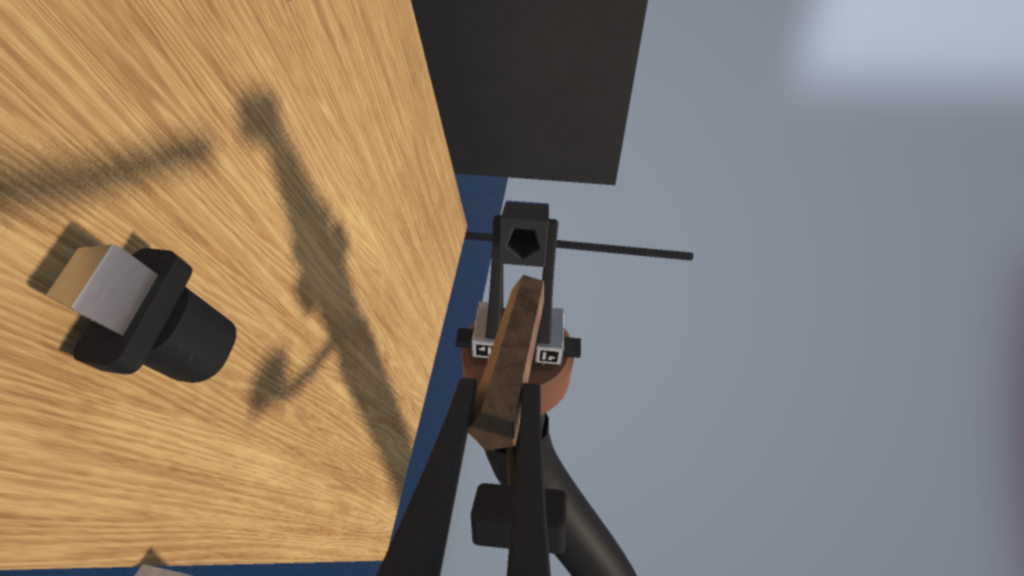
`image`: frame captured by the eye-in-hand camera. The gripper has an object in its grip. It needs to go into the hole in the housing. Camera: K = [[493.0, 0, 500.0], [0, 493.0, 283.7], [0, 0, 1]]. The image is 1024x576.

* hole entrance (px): [523, 243]
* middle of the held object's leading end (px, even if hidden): [529, 289]
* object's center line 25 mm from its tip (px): [522, 316]
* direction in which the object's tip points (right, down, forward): [0.17, -0.44, 0.88]
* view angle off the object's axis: 27.7°
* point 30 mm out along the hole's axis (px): [519, 265]
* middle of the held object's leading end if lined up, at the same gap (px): [519, 265]
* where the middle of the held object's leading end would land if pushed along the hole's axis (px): [531, 264]
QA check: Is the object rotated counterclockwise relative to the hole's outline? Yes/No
No
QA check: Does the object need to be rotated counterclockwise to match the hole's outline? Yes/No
Yes
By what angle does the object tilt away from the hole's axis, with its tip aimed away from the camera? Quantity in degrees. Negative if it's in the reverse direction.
-2.1
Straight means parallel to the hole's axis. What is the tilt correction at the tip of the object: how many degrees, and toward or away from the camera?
2.1° away from the camera
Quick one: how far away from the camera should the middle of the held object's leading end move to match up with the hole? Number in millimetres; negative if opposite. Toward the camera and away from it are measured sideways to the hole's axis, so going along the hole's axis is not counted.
-11.1
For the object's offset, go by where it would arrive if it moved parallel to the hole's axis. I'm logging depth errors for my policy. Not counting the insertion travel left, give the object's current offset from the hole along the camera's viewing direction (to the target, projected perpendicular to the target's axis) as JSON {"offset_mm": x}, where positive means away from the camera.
{"offset_mm": 11.1}
